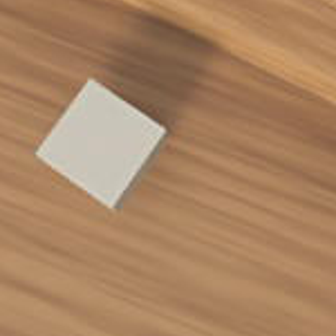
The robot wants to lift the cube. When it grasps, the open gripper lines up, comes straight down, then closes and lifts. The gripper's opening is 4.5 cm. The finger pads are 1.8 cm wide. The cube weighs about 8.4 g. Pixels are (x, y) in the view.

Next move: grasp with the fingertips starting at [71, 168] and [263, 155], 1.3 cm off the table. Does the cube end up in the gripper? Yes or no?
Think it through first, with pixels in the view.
Way in: a finger hits the cube at [57, 124].
Answer: No
